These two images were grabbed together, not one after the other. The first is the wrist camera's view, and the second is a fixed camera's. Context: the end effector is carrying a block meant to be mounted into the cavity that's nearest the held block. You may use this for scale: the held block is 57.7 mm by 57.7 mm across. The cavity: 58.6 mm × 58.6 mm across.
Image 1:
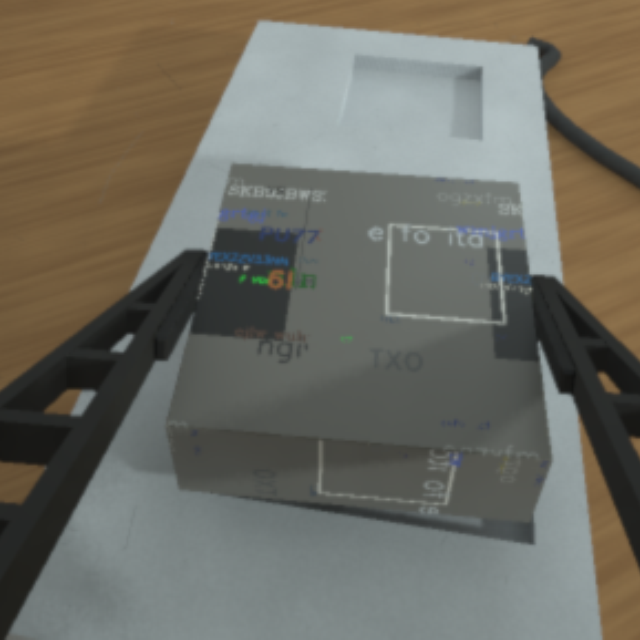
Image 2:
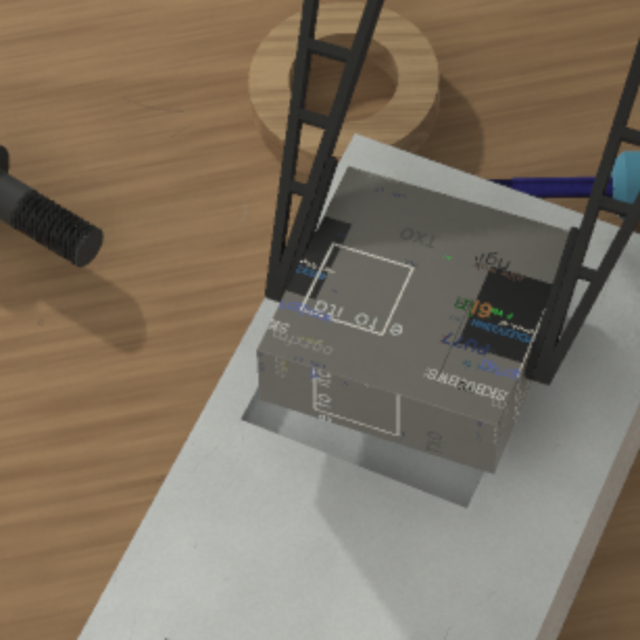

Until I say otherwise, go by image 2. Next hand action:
Tilt the block's top 3° left and 6° towards the camera, pivoting on its leading end. Twist it 4° clockwise, as seen from its top. Move the block 4.0 mm left and 0.7 mm towards the camera. Then slide it straight in.
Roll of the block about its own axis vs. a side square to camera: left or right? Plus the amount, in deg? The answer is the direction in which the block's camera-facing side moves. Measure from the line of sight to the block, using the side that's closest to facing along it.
19° left
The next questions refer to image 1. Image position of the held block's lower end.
(361, 355)
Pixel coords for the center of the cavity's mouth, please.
(377, 377)
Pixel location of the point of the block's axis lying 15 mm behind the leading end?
(364, 306)
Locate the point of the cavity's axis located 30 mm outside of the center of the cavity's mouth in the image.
(386, 267)
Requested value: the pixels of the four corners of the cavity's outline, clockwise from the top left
(264, 257), (521, 289), (535, 545), (192, 490)
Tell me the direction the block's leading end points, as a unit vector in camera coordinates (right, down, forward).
[-0.01, 0.77, 0.64]
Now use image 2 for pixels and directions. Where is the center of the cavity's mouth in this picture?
(403, 362)
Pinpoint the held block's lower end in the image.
(418, 341)
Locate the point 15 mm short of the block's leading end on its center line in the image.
(419, 304)
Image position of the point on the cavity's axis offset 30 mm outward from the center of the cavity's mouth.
(399, 299)
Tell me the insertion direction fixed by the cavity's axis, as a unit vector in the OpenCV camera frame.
[0.03, 0.53, 0.85]
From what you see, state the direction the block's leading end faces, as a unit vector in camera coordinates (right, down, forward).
[-0.01, 0.62, 0.79]
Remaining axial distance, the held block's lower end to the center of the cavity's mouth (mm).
8.8 mm
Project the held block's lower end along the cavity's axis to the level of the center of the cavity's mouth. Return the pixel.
(419, 358)
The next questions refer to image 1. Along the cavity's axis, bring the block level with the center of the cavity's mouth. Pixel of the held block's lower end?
(359, 385)
